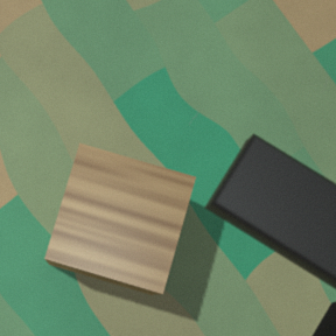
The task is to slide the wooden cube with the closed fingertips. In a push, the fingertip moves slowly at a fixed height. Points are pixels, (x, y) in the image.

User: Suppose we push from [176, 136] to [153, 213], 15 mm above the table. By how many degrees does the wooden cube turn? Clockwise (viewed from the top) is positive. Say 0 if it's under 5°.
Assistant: 26
